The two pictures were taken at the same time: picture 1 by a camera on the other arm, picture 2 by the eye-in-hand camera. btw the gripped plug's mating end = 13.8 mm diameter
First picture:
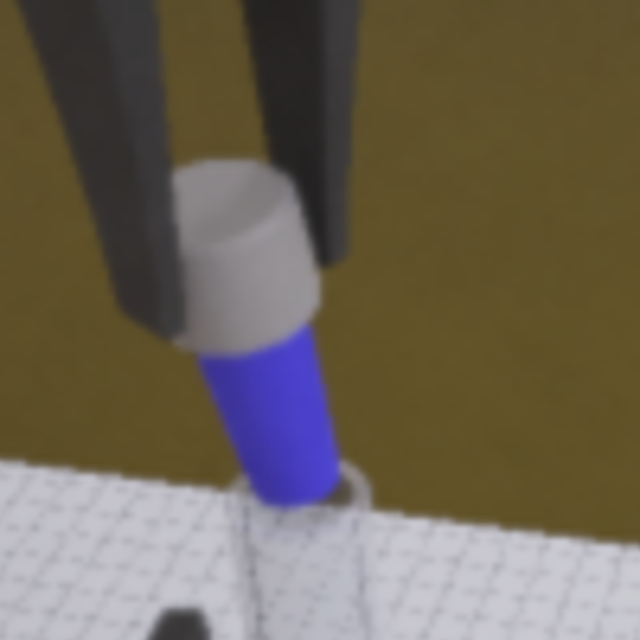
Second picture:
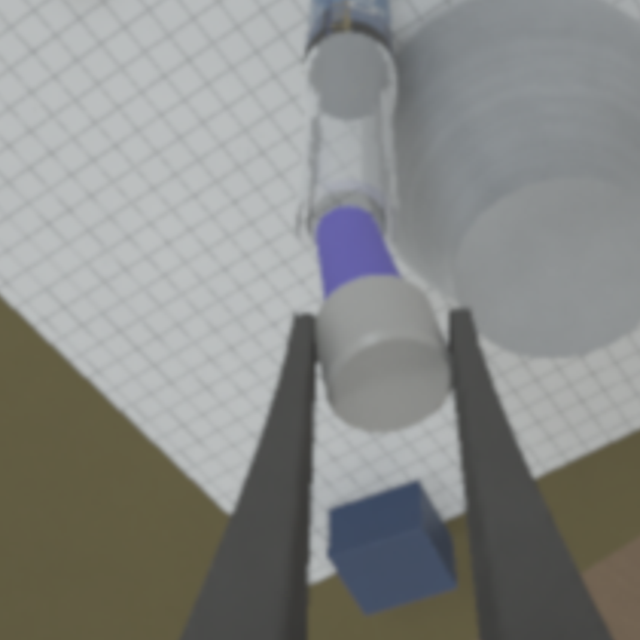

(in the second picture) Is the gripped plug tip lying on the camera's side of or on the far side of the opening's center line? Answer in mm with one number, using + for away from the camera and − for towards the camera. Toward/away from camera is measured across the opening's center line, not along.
0.0
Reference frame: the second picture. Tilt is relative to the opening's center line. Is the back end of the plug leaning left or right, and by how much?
Right, 9°
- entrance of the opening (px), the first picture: (297, 497)
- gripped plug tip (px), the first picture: (295, 478)
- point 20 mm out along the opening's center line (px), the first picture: (282, 368)
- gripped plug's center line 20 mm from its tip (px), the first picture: (258, 359)
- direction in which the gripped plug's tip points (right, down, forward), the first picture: [0.08, 0.72, 0.69]
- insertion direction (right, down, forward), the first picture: [-0.03, 0.79, 0.61]
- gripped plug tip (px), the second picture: (346, 233)
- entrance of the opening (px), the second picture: (346, 225)
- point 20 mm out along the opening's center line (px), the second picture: (346, 286)
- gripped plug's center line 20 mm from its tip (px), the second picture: (365, 296)
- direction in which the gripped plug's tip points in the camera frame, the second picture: [-0.18, -0.54, 0.83]
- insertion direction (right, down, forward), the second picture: [-0.02, -0.54, 0.84]
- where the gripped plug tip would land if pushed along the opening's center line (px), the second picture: (346, 225)
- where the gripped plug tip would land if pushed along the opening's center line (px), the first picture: (297, 496)
